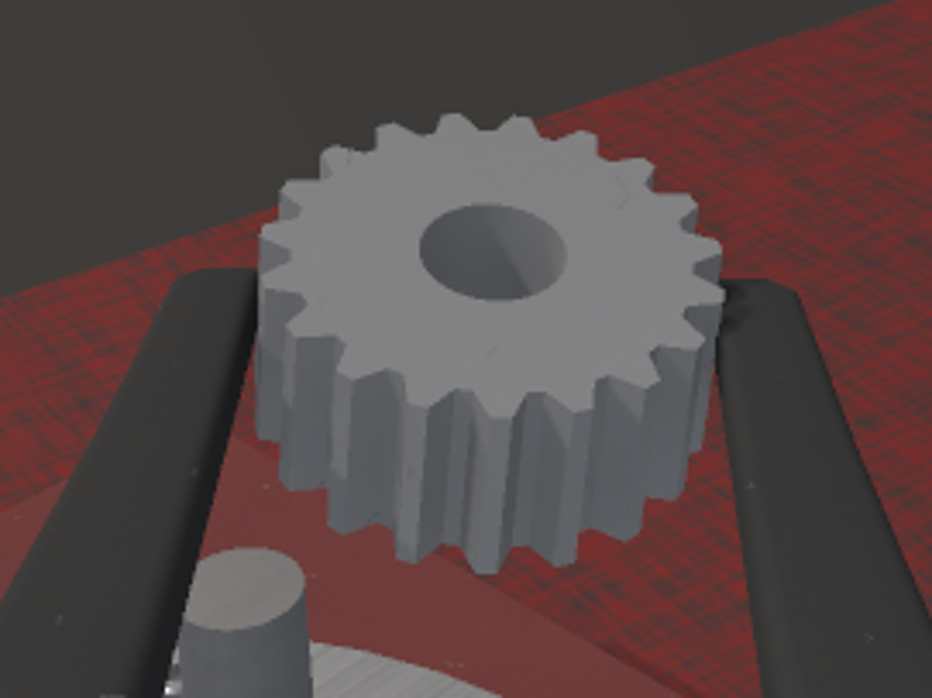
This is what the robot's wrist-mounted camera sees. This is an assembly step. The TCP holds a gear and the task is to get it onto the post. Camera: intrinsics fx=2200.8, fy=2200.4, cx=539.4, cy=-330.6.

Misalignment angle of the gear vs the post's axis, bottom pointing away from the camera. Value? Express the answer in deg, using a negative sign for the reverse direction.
12
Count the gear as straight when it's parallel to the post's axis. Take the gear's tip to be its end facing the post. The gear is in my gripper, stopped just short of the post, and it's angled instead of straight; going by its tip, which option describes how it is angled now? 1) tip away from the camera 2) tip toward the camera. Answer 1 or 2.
1
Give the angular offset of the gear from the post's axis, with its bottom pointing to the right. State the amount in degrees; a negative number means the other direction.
-6
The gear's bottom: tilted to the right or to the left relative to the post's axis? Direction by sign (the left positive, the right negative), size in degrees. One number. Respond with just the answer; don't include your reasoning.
6
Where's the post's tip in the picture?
(239, 587)
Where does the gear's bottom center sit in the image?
(479, 398)
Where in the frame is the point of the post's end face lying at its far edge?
(239, 548)
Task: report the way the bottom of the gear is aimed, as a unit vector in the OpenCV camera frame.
[-0.08, 0.91, 0.40]
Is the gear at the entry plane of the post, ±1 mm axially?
No
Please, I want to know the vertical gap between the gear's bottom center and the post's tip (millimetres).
12.2 mm
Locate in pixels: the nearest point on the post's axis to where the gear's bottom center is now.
(225, 422)
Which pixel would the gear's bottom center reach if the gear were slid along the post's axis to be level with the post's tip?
(488, 562)
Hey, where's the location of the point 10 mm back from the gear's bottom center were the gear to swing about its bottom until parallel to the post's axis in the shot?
(471, 258)
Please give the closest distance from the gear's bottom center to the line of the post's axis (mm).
16.6 mm
